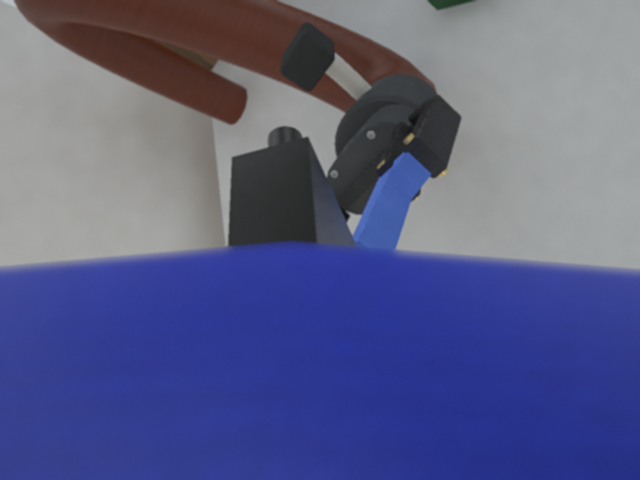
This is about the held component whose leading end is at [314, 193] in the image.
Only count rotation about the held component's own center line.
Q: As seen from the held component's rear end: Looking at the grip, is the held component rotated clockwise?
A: no
